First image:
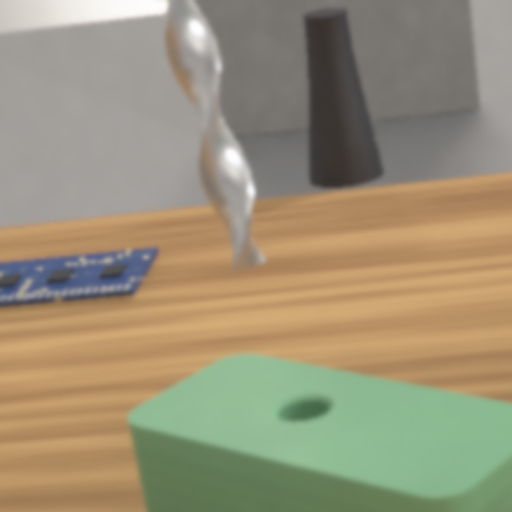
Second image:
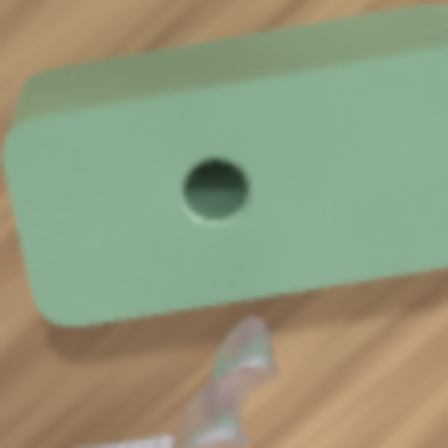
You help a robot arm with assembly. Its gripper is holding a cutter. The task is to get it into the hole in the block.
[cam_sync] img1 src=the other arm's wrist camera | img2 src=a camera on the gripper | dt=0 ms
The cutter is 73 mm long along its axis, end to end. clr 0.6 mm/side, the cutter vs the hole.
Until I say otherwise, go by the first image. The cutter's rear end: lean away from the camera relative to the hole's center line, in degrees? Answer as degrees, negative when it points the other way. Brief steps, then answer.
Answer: If it were straight, the cutter would be seen about 71° from end-on
It's seen about 86° from end-on
Its rear end leans 86 - 71 = 15° farther from the camera, so its leading end points closer to the camera
Answer: +15
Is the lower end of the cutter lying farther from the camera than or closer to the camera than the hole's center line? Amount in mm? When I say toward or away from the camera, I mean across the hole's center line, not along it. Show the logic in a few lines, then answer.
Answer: The first image: leading end at (249, 266), hole at (302, 407)
The second image: leading end at (258, 344), hole at (215, 192)
Let g be the gap along the axis, d the offset away from the first image's camera, and s the offset to the right in the first image
s ≈ -4.8 mm
In the first image it looks 21.8 mm out along the axis: 0.91 g + 0.41 d = 21.8
In the second image it looks 18.3 mm out along the axis: 0.35 g - 0.67 d - 0.66 s = 18.3
Solving: g = 27.6 mm, d = -8.2 mm
Answer: closer, 8.2 mm
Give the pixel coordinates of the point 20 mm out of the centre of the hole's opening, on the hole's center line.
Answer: (284, 291)
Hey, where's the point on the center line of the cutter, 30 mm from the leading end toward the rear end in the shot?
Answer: (196, 66)
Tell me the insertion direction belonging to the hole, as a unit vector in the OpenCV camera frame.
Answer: [0.14, 0.91, 0.38]
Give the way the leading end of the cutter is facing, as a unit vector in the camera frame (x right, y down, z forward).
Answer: [0.25, 0.96, 0.13]
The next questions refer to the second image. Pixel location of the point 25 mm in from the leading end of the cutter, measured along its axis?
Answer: (212, 435)
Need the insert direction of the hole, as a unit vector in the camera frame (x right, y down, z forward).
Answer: [0.01, -0.35, 0.94]
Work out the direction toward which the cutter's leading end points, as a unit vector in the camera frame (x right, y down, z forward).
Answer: [0.27, -0.27, 0.92]
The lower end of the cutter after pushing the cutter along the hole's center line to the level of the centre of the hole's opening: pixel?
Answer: (242, 253)
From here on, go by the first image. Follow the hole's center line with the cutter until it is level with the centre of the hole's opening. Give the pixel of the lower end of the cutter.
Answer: (276, 434)
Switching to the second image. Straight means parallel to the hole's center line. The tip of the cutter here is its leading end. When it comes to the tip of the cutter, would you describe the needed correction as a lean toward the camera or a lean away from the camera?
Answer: Toward
